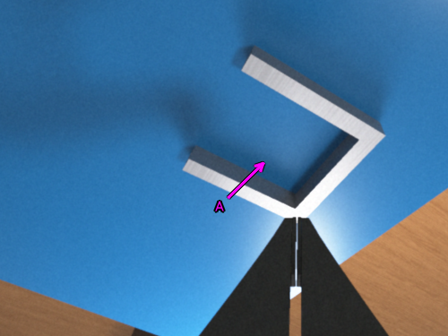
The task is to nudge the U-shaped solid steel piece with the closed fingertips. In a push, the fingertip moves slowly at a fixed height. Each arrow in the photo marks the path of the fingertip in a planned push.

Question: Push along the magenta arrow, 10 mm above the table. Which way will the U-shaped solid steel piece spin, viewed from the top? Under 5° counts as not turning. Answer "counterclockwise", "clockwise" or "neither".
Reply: clockwise
